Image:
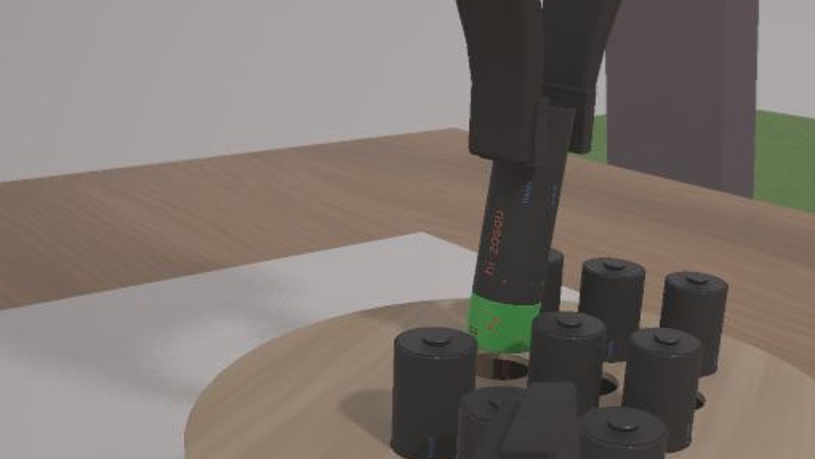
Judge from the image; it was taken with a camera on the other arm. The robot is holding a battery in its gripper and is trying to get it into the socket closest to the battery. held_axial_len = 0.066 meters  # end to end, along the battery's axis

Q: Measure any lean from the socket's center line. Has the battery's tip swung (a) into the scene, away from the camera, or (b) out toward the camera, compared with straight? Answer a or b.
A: b
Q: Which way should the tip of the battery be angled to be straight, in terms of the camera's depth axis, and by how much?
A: Away from the camera, 6°
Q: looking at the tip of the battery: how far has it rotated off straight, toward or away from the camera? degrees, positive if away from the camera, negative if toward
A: -6°
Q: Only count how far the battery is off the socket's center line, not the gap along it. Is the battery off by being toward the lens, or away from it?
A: Toward the lens, 5.8 mm.
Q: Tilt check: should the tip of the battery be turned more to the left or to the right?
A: right
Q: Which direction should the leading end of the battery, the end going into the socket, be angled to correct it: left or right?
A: right
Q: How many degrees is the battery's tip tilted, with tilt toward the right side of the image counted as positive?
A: -6°
